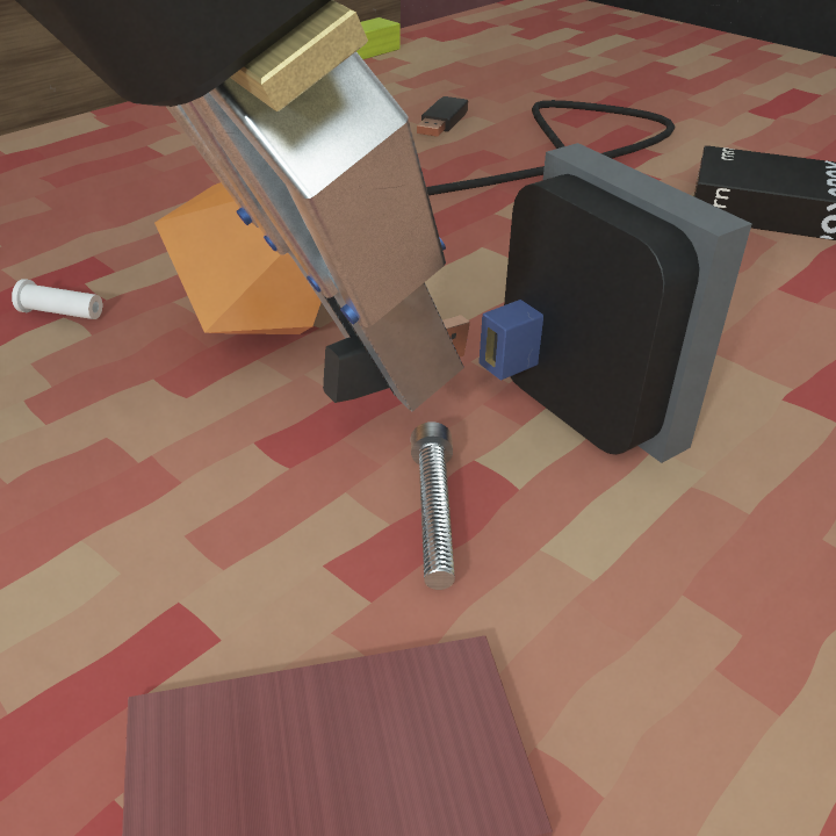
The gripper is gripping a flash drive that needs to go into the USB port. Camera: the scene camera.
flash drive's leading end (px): (463, 335)
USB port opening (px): (491, 347)
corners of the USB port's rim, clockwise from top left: (487, 326), (497, 334), (495, 368), (485, 360)
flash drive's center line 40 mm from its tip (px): (347, 369)
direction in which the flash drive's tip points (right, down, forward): [0.81, -0.28, 0.52]
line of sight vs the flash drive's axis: 54°
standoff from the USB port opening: 11.1 mm
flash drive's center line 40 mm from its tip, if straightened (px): (346, 380)
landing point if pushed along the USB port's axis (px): (492, 324)
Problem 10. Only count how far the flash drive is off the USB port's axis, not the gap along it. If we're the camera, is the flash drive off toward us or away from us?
toward us
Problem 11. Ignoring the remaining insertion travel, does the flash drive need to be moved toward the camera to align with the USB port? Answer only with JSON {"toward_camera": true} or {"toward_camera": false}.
{"toward_camera": false}
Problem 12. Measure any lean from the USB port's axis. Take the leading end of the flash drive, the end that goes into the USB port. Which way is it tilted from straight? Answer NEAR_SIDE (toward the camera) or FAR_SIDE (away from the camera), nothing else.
FAR_SIDE
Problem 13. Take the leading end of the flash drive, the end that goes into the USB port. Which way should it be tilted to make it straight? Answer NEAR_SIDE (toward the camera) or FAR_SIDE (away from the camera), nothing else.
NEAR_SIDE
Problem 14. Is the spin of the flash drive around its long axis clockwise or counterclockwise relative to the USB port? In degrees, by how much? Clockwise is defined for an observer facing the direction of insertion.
clockwise, 3°
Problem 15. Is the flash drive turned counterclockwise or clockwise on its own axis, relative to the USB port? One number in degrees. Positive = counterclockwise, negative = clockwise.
-3
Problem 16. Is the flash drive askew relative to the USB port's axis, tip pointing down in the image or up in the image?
down
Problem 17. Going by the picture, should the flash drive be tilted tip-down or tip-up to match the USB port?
tip-up
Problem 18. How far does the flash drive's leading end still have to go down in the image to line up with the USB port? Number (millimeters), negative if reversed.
+6.4
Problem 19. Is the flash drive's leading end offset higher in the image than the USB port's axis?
yes
